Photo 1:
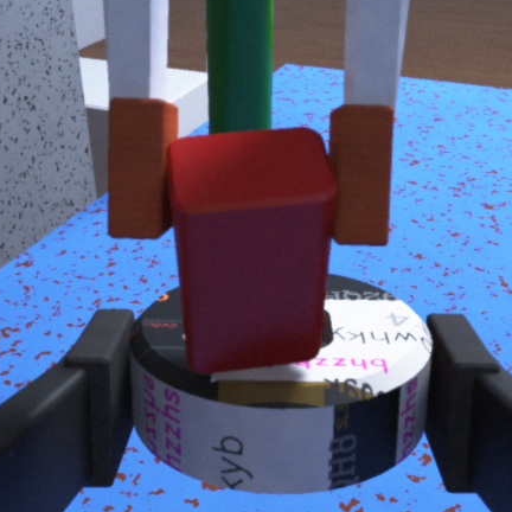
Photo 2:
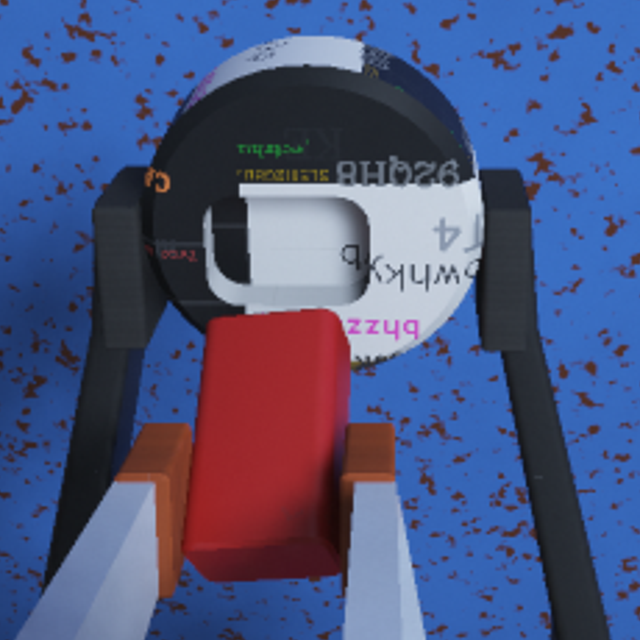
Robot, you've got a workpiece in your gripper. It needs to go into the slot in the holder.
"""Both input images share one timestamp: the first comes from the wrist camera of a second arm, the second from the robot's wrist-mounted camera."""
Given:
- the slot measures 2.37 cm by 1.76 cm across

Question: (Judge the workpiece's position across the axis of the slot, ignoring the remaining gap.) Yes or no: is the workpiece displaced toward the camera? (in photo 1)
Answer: Yes
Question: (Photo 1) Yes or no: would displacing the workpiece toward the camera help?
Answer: No
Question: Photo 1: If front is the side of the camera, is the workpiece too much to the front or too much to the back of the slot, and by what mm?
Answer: Too much to the front, 11 mm.
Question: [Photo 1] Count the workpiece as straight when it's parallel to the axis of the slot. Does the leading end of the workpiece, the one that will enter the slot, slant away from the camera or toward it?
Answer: away
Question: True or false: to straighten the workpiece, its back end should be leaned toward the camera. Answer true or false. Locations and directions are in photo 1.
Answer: false
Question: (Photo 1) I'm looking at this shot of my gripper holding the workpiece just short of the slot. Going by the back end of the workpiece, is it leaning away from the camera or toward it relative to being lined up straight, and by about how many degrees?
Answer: Toward the camera, 29°
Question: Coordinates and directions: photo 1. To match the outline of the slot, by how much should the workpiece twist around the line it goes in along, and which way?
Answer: Clockwise, 9°.
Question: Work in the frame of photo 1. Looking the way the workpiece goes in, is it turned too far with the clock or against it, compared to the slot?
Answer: Against it
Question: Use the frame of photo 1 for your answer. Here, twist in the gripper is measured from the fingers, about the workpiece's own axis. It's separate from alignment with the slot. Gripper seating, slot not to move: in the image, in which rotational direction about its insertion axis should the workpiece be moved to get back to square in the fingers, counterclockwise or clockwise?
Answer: Clockwise
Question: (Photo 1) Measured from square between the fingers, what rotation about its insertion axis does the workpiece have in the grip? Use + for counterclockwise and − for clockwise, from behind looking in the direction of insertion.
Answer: 10°
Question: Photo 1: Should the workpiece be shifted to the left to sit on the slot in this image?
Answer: No
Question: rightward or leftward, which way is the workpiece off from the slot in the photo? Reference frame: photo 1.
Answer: leftward
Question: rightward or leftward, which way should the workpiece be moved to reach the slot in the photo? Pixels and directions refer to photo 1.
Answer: rightward
